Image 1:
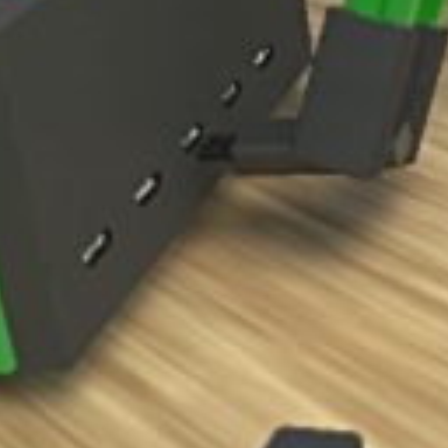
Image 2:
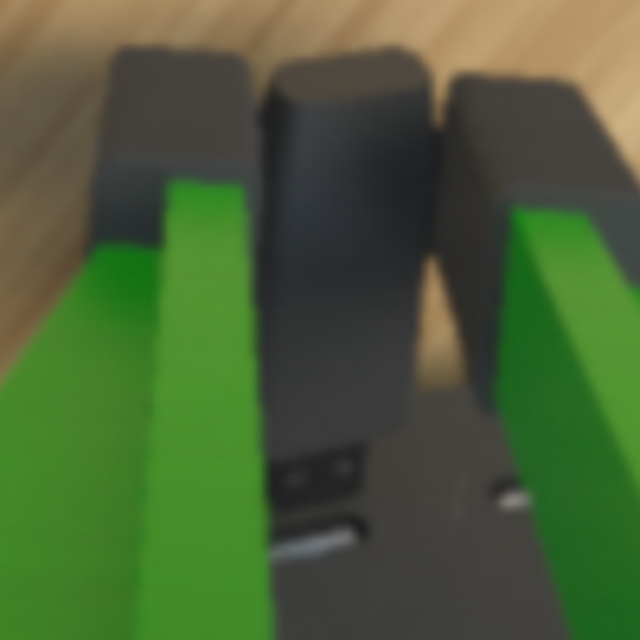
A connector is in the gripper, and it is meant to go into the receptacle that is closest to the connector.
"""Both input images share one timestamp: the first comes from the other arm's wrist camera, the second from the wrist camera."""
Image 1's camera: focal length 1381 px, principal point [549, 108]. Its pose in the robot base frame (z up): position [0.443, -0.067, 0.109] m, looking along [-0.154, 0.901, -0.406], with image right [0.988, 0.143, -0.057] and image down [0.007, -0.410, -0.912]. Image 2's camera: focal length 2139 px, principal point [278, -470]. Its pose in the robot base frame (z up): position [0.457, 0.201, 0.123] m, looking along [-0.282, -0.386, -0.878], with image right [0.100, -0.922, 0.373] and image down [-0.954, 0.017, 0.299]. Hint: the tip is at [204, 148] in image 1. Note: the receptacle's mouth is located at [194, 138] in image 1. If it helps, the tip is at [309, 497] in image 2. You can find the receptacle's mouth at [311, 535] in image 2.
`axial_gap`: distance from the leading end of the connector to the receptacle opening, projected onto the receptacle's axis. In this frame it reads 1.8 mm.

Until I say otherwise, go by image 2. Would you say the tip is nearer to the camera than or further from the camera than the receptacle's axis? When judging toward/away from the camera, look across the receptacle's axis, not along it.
further
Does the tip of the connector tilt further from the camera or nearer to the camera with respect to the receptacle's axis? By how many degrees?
further, 2.2 deg
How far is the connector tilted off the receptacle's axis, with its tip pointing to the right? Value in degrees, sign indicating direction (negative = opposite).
1.2
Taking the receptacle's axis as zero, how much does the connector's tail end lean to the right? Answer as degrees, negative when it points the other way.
-1.2
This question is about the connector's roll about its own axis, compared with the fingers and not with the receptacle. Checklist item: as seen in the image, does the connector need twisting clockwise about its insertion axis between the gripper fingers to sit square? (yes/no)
Yes
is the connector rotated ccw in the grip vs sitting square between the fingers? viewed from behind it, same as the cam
yes
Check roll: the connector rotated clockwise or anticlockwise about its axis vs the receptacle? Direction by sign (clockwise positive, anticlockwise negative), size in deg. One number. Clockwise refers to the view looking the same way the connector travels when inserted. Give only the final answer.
0.4
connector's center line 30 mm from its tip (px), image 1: [371, 144]
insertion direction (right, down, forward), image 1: [-0.99, -0.01, 0.15]
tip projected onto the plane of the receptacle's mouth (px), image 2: [307, 517]
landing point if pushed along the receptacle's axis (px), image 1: [194, 148]
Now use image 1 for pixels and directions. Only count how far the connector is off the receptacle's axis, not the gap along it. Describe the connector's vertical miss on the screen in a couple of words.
Too far down
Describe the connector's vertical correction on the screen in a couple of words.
Move it up
